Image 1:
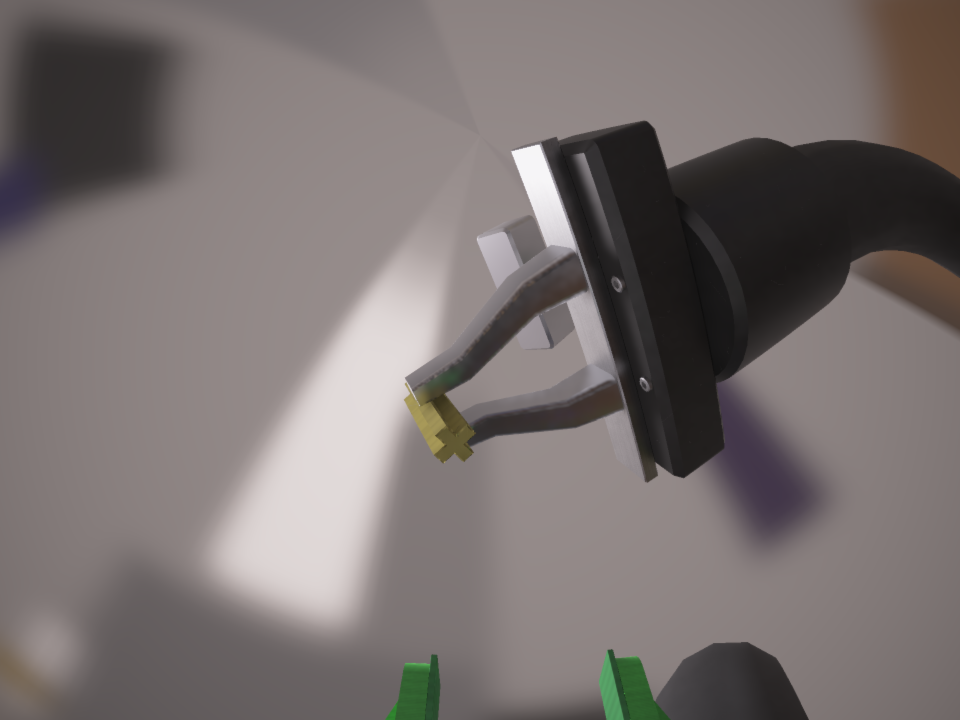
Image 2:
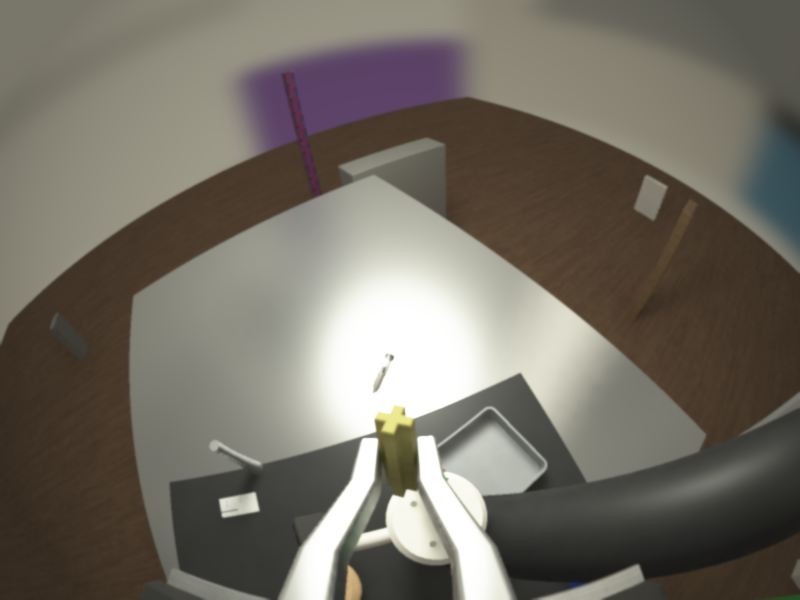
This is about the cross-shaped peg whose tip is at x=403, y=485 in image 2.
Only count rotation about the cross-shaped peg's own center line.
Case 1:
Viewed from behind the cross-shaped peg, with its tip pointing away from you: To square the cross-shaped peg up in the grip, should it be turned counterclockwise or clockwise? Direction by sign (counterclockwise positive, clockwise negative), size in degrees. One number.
16.9
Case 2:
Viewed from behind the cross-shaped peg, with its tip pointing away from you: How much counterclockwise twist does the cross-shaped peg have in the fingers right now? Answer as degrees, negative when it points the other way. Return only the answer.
-16.9
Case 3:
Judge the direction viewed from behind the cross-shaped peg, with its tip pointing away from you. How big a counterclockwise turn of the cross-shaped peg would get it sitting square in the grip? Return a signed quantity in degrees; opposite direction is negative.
16.9
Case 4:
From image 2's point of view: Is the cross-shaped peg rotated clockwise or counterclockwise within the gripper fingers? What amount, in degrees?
Clockwise, 16.9 degrees
